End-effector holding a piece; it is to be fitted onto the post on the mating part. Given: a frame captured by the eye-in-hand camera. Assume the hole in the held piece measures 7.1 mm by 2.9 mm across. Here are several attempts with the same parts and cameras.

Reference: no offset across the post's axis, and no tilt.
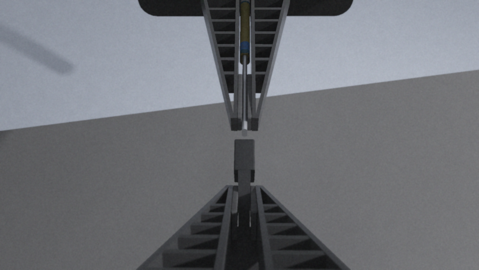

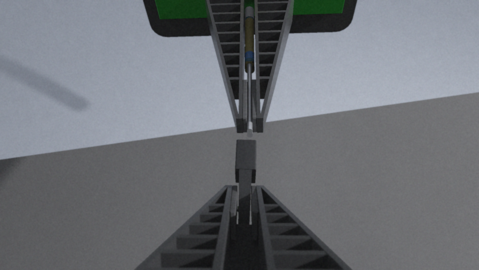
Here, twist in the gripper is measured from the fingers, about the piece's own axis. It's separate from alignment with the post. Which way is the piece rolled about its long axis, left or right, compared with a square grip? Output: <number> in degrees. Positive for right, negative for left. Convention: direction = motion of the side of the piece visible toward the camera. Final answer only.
0.0
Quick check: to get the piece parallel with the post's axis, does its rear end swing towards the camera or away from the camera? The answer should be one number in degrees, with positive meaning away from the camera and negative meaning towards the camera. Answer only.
-3.4
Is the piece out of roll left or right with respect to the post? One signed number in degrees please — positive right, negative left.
+2.2
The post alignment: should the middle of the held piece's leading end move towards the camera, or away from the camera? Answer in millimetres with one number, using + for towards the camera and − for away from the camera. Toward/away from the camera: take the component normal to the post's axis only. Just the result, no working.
-1.1
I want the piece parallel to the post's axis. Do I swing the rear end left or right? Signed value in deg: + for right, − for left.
+1.3
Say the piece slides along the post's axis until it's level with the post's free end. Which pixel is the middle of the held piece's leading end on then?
(246, 131)

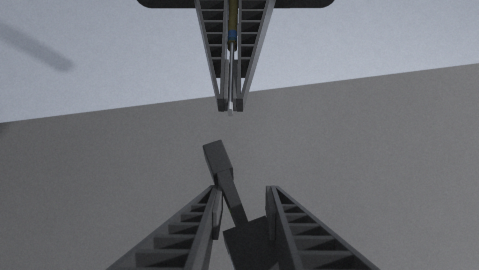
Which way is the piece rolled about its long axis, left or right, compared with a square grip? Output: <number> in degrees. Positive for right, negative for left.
-0.1
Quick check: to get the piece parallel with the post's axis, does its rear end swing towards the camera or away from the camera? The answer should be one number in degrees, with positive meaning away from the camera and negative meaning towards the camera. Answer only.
+2.4
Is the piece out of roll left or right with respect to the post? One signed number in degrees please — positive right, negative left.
0.0
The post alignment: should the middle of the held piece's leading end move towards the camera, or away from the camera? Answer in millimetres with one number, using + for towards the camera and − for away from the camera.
-4.7
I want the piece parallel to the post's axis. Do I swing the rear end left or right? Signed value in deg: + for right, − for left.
-21.3
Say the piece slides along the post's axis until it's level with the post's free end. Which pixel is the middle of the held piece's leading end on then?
(215, 106)

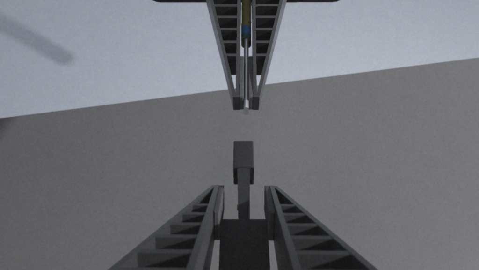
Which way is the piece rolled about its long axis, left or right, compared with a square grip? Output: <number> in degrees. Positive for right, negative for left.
-0.1
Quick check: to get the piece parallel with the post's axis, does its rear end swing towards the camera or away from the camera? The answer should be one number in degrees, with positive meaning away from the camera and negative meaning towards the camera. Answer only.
+9.9
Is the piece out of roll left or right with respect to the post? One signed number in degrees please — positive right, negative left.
0.0
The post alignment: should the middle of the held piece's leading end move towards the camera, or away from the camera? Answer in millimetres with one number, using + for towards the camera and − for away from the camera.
+0.3
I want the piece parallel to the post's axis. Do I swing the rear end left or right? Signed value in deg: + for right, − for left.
-0.7
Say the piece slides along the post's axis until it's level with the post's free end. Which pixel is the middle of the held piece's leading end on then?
(243, 111)

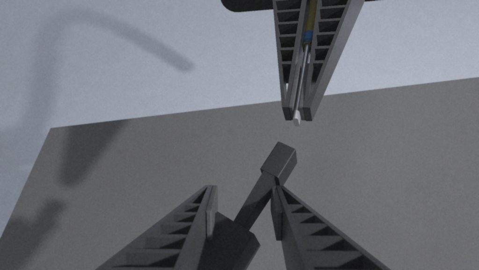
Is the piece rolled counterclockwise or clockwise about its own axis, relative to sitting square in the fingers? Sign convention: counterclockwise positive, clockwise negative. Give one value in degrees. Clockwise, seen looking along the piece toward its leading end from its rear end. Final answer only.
+12.3
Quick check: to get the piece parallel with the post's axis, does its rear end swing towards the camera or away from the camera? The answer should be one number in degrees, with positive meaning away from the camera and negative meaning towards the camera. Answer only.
-3.2
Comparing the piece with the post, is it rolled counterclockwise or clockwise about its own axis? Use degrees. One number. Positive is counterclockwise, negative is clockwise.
-4.6
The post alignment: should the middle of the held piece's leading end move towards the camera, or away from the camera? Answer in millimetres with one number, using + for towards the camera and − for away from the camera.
+0.1
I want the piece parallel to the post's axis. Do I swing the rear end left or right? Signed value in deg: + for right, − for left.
+20.8
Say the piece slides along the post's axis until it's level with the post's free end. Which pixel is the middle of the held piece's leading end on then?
(292, 121)
